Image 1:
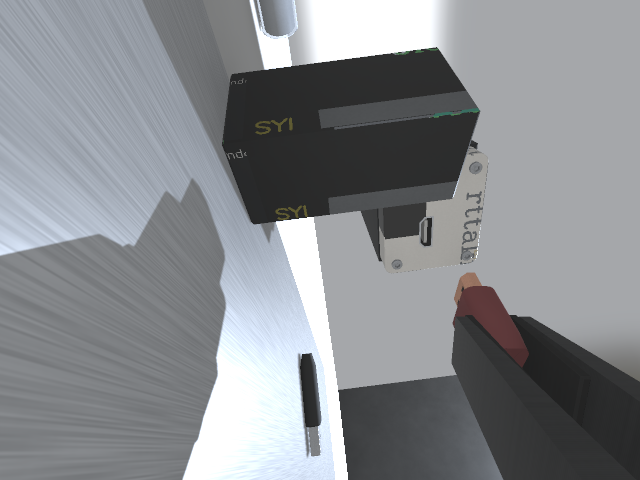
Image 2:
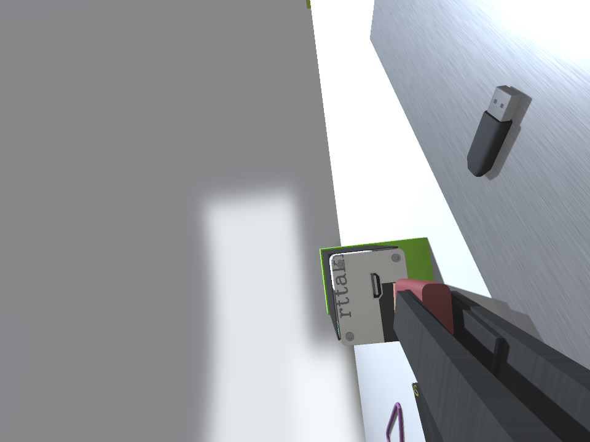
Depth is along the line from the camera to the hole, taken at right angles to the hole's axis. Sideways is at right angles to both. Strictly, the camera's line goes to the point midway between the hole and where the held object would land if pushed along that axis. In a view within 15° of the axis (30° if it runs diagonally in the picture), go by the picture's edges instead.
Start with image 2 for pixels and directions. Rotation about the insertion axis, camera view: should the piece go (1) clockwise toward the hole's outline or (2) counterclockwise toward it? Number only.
2
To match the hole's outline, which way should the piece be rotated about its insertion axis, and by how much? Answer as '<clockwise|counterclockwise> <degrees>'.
counterclockwise 7
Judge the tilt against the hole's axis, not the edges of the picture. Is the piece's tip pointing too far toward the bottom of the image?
Yes
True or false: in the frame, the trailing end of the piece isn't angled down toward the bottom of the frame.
True
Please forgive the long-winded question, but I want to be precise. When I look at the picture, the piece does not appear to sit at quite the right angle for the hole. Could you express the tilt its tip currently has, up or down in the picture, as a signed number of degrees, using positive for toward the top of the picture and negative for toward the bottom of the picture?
-5°
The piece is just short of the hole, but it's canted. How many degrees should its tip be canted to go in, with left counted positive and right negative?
-4°
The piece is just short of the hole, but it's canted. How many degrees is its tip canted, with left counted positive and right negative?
+4°
